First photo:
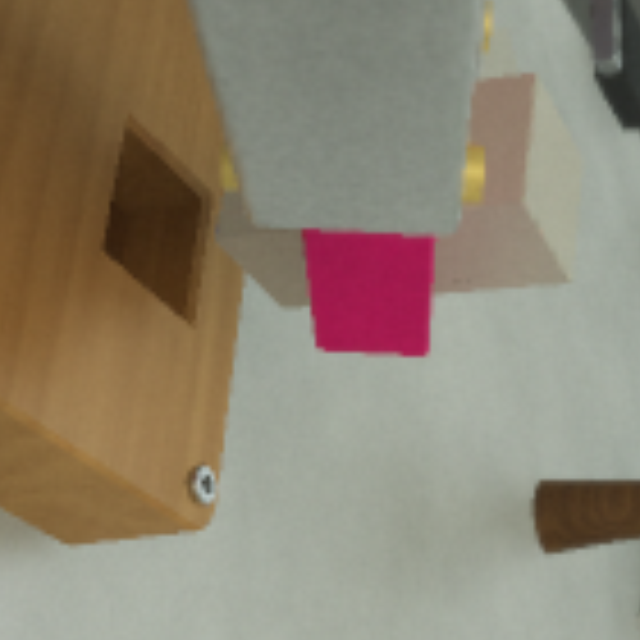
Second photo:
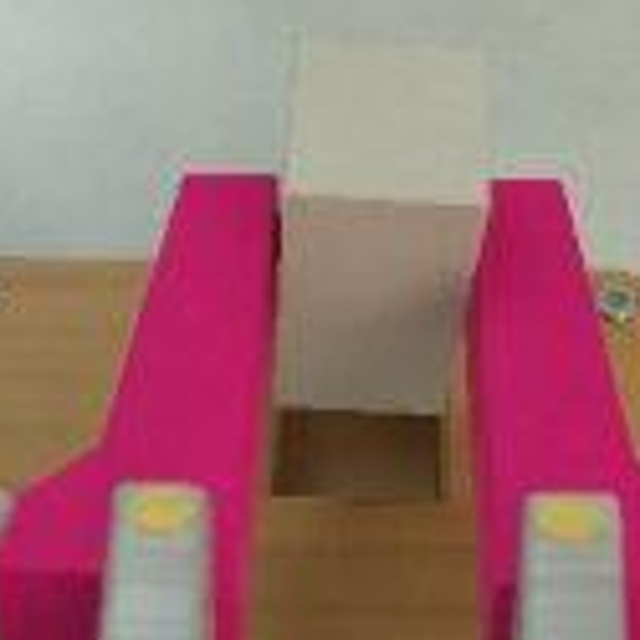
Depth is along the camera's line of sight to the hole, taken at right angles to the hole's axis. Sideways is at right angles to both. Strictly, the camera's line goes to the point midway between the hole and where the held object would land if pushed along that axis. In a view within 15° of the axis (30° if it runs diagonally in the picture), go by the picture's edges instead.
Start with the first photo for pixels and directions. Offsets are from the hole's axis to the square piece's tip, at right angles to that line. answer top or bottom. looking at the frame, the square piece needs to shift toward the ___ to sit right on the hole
top

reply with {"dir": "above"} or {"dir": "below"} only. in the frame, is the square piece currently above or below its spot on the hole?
{"dir": "below"}

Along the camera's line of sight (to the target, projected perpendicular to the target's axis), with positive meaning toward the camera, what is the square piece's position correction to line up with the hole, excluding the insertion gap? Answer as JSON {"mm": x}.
{"mm": 2.4}

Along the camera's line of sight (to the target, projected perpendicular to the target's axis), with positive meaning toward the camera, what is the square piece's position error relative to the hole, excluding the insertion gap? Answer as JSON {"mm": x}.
{"mm": -2.4}

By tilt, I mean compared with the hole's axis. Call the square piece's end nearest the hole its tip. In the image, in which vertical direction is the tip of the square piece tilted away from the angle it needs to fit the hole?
Up
